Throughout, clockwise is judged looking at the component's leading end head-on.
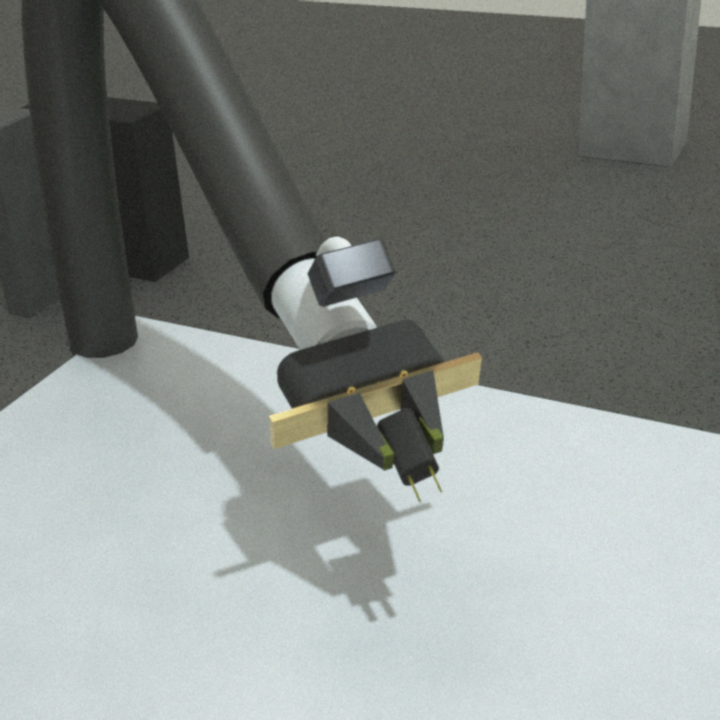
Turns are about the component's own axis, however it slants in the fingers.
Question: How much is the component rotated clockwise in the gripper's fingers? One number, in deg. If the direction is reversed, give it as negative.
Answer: -19.8
